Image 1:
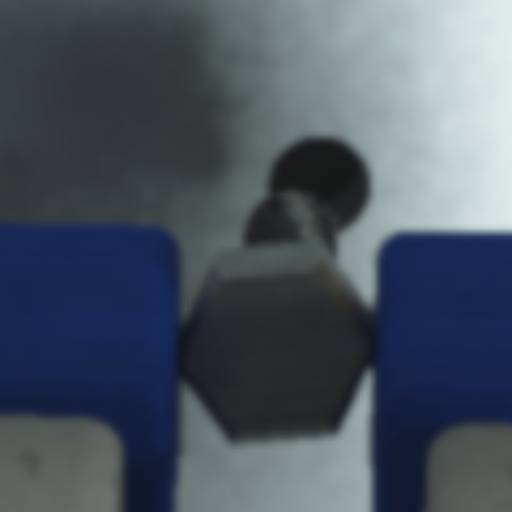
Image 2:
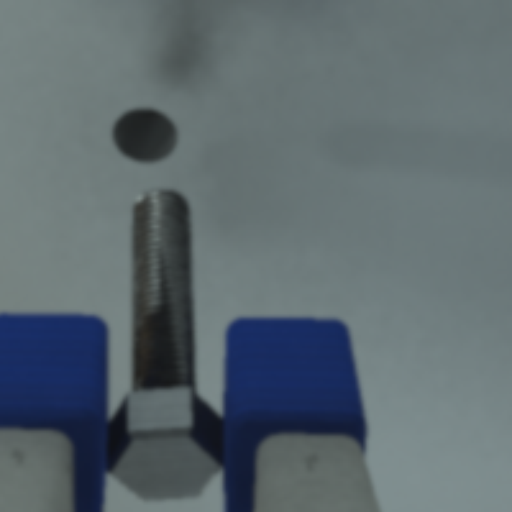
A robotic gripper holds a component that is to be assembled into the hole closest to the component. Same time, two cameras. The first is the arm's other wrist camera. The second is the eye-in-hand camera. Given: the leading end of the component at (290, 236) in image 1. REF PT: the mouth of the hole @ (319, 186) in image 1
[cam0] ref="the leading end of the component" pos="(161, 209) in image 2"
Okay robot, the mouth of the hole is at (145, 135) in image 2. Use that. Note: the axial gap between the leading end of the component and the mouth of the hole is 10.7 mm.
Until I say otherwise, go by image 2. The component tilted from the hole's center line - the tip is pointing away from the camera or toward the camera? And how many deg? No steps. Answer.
toward, 3°

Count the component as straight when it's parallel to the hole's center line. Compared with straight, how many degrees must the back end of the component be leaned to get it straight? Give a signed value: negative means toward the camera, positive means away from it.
-3°

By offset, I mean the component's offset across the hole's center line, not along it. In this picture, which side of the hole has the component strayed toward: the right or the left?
It has strayed toward the right.

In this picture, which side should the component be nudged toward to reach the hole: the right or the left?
It should be nudged toward the left.
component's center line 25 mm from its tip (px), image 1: (277, 337)
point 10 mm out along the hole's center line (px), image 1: (334, 228)
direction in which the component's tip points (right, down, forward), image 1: [0.05, -0.20, 0.98]
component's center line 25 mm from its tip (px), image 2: (164, 434)
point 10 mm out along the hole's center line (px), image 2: (134, 204)
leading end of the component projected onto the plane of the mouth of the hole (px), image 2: (171, 134)
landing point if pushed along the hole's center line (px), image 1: (277, 191)

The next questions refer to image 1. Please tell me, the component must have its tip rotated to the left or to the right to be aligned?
To the left.

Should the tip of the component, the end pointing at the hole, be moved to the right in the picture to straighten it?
No
